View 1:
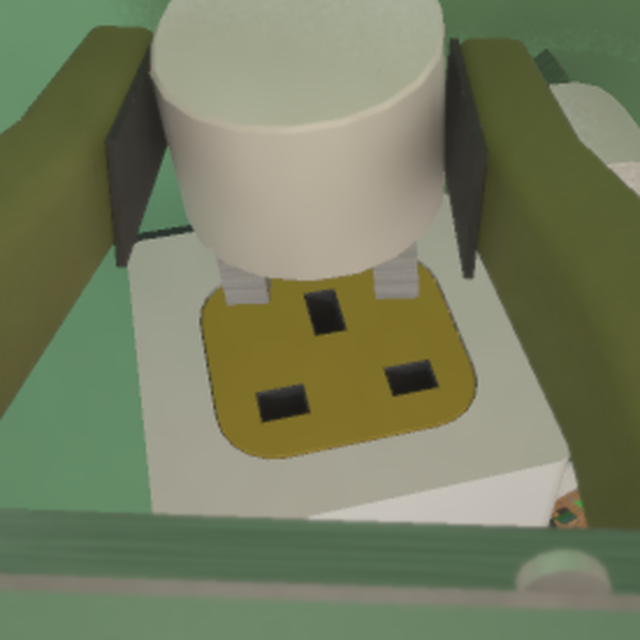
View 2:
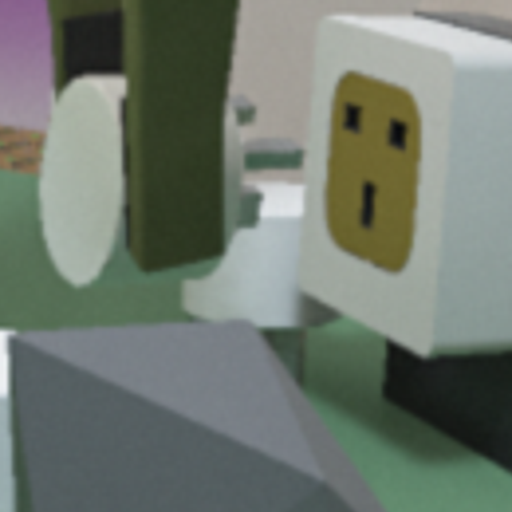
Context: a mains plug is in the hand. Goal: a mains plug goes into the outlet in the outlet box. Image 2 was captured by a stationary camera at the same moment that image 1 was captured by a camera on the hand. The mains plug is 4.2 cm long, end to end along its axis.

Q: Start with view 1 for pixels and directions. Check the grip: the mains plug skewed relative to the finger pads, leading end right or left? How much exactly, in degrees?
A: Right, 6 degrees
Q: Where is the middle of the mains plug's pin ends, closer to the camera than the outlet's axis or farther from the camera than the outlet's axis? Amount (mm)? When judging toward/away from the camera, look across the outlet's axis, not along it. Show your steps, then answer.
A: View 1: leading end at (324,245), outlet at (334,344)
View 2: leading end at (264,173), outlet at (370,170)
Let g be the gap along the axis, d the offset away from view 1's camera, and s the offset to the right in view 1
s ≈ -1.8 mm
In view 1 it looks 15.2 mm out along the axis: 0.61 g + 0.79 d + 0.01 s = 15.2
In view 2 it looks 22.1 mm out along the axis: 0.89 g + 0.18 d + 0.41 s = 22.1
Solving: g = 25.8 mm, d = -0.7 mm
Answer: Closer, 0.7 mm
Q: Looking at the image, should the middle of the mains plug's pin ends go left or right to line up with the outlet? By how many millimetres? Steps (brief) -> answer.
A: Leading end at (324,245), outlet at (334,344)
Gap along the axis ≈ 25.6 mm
Pushed straight in, it lands at (323,346)
Its miss has a component of 10.6 px left
Scale that way ≈ 5.76 px/mm
Offset = 10.6 / 5.76 = 1.8 mm
Answer: Right, 1.8 mm
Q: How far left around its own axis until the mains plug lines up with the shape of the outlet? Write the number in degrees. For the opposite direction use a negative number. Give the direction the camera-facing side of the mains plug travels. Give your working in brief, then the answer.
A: Across its leading end, its midline runs from (235,249) to (415,241)
Matched to the outlet, that would run from (235,265) to (411,224)
So it's rolled about 14° left
Answer: -14
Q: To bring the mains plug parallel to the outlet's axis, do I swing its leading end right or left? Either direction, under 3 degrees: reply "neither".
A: Left
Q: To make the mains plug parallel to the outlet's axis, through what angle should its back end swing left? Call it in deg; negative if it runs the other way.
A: -5
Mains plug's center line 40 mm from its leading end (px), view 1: (297,35)
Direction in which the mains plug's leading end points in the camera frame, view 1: [0.08, 0.76, 0.65]
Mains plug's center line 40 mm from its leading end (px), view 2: (87,181)
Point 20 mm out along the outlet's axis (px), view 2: (285,171)
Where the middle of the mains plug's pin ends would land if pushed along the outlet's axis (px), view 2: (374,171)
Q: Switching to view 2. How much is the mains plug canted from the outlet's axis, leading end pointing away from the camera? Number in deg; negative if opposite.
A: 5
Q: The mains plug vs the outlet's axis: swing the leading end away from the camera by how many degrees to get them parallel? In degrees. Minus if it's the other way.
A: -5
